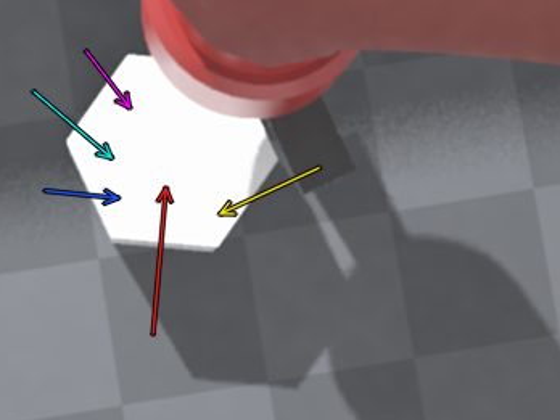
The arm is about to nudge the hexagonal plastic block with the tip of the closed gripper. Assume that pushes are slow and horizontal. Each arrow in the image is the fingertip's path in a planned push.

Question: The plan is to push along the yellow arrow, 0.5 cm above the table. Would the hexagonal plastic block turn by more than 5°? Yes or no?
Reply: Yes

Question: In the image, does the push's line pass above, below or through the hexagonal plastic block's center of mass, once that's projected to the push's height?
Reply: Below it

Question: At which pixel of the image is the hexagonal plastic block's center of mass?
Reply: (171, 155)

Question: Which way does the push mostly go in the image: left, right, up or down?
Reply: left
